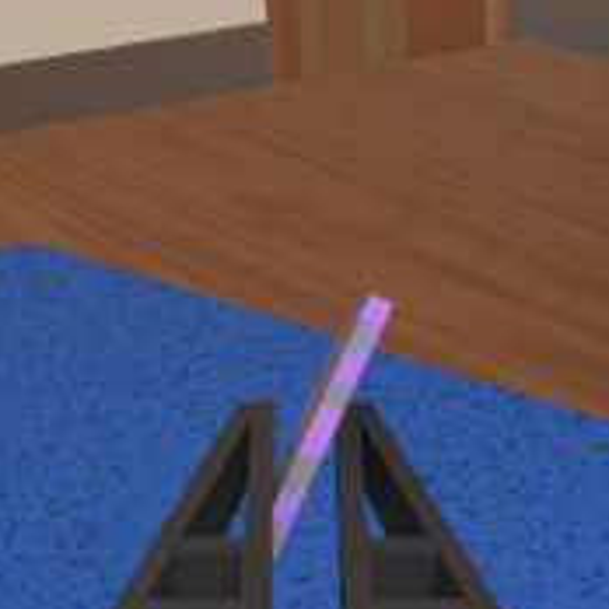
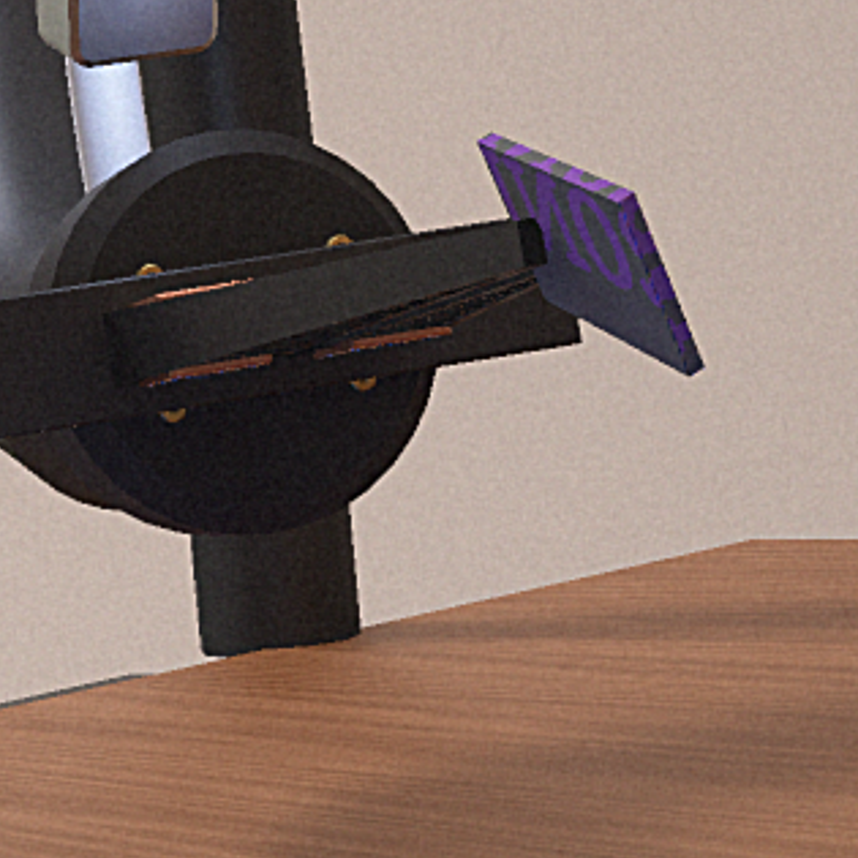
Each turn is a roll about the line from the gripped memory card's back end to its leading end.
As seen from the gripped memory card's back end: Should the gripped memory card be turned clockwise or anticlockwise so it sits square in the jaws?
Anticlockwise
